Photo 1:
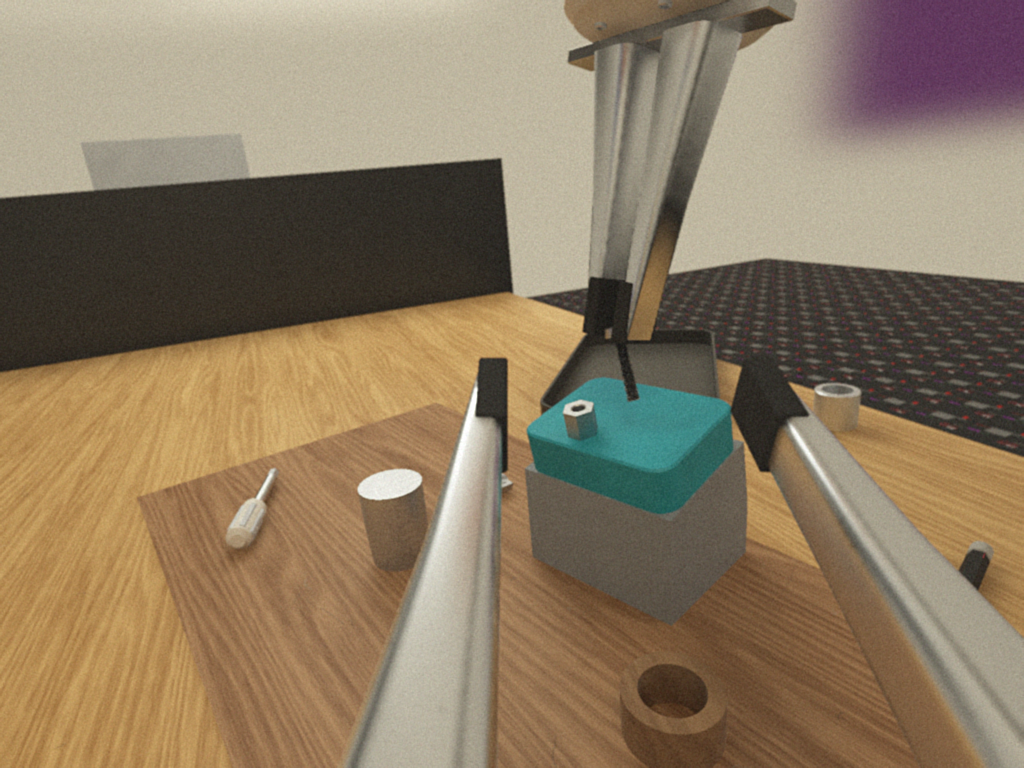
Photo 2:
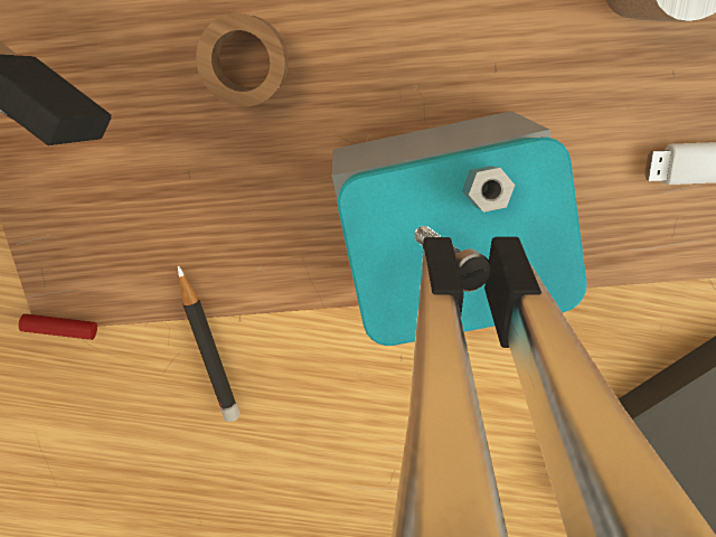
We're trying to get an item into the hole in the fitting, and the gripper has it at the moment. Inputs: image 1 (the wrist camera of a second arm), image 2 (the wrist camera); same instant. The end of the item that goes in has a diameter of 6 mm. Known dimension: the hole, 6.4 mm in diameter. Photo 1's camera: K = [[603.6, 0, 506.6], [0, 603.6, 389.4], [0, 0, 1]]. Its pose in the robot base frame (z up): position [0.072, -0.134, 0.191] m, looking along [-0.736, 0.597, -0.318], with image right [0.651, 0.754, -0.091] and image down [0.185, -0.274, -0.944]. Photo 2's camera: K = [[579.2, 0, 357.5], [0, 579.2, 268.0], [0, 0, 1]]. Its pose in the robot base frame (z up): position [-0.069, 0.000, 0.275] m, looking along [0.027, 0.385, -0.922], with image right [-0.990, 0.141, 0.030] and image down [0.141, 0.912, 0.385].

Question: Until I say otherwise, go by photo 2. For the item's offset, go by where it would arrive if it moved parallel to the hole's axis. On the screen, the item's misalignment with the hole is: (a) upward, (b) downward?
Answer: (b) downward
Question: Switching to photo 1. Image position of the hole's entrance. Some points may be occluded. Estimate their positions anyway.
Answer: (578, 407)
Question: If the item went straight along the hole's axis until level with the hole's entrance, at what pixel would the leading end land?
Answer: (635, 409)
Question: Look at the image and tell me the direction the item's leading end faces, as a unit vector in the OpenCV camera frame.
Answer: [0.24, 0.97, 0.05]
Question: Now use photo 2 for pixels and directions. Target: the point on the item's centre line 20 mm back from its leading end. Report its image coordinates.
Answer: (450, 256)
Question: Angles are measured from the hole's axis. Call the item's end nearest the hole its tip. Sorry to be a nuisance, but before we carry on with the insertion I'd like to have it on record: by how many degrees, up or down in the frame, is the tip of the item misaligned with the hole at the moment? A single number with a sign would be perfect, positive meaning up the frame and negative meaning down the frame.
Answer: +11°
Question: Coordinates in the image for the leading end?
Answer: (422, 234)
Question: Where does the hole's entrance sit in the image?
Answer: (491, 189)
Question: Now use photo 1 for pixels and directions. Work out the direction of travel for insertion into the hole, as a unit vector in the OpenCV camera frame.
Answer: [0.22, 0.88, 0.43]
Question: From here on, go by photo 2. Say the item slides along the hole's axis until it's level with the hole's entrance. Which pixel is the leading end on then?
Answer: (420, 231)
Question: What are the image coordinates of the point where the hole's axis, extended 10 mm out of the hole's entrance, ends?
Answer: (498, 192)
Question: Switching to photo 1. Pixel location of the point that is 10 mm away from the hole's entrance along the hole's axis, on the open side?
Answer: (574, 389)
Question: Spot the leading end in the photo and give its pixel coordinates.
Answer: (633, 400)
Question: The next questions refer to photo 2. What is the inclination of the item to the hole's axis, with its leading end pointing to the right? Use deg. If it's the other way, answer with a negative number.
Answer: -20
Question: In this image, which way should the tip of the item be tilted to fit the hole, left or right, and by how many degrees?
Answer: Right, 20 degrees
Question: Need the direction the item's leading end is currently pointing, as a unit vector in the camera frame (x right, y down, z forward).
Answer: [-0.33, -0.38, 0.86]
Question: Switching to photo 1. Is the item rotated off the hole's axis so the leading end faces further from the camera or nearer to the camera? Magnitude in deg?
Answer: 22° nearer
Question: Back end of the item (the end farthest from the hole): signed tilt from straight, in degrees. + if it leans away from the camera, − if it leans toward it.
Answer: 22°
